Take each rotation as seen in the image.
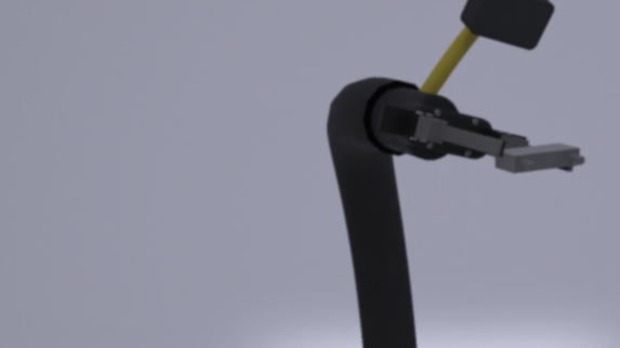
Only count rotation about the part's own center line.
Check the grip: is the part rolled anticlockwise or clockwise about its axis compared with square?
anticlockwise

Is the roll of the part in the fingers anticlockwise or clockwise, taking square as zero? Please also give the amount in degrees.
16.1 degrees anticlockwise

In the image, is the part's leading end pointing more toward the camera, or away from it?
toward
